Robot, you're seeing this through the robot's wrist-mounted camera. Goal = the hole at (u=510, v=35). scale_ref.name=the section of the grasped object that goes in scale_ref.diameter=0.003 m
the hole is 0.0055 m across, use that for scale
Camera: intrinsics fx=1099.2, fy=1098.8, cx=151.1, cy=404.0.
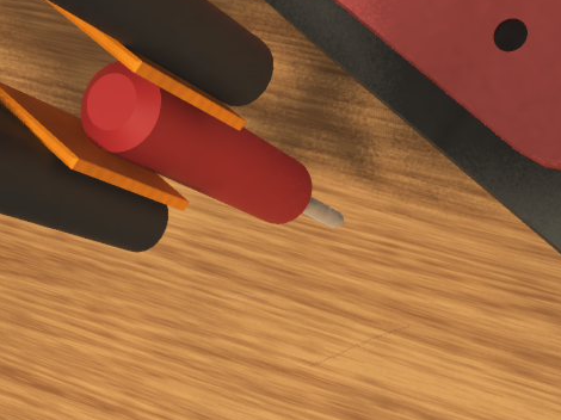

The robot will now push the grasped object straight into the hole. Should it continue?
No. Tilt the grasped object's top 2° right and 3° down in the image, pivoting on its lower end. Move the grasped object 28 mm right and 30 mm up in the image. Then slide it straight in.
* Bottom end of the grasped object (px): (342, 223)
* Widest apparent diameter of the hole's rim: 36 px
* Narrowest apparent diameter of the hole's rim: 31 px
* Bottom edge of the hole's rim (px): (510, 51)
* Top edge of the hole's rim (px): (510, 18)
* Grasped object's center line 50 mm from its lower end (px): (234, 166)
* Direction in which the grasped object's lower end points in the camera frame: [0.46, 0.01, 0.89]
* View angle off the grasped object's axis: 20°
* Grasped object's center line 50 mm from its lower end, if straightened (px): (248, 185)
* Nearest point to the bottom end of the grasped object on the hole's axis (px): (510, 34)
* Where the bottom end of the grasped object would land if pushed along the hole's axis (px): (343, 223)
